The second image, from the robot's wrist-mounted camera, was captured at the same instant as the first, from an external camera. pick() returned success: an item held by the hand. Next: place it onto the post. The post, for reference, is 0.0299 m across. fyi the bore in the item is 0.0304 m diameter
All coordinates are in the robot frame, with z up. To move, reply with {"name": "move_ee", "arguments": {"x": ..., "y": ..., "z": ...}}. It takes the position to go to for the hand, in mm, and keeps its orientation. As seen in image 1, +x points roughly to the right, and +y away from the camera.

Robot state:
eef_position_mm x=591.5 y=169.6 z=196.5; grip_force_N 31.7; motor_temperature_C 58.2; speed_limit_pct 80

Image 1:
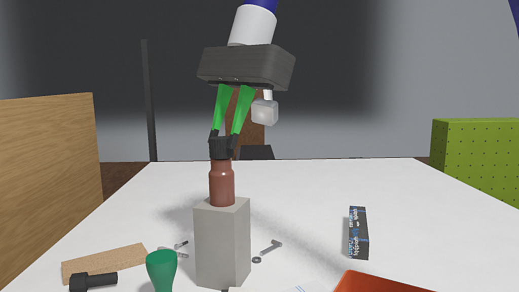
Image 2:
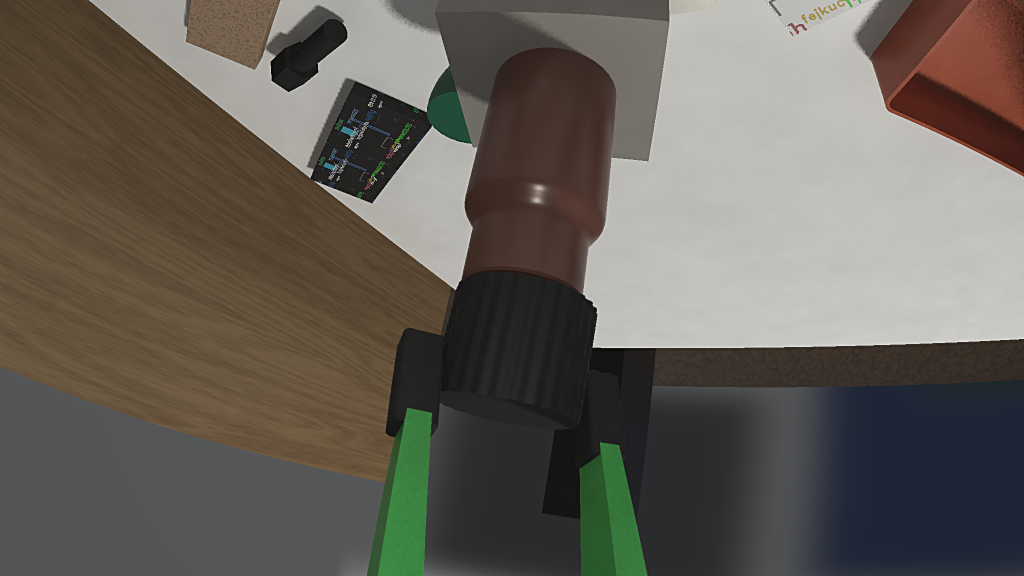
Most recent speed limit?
80%
